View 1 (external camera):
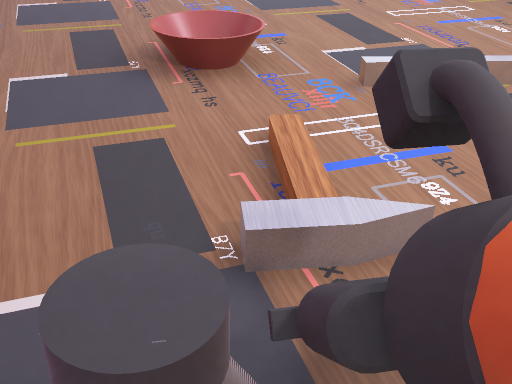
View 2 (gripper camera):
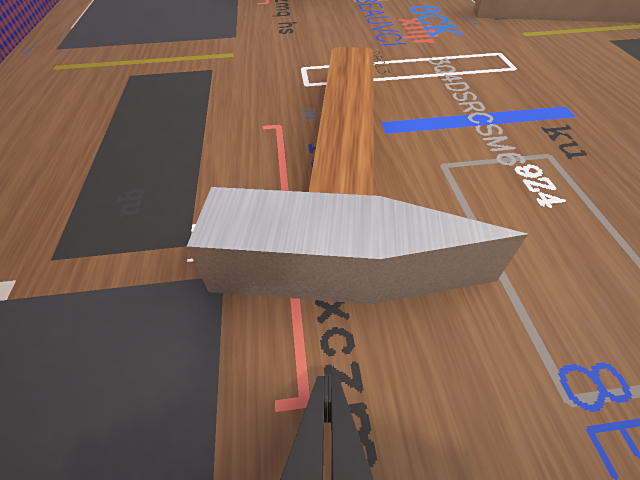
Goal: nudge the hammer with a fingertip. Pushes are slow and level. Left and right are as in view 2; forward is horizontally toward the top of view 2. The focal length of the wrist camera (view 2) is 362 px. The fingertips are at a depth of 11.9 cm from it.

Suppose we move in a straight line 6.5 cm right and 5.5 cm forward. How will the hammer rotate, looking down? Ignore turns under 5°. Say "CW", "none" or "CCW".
CCW

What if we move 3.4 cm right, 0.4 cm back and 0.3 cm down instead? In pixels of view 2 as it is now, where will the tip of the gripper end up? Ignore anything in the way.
(430, 400)

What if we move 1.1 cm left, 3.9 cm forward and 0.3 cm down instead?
(300, 287)
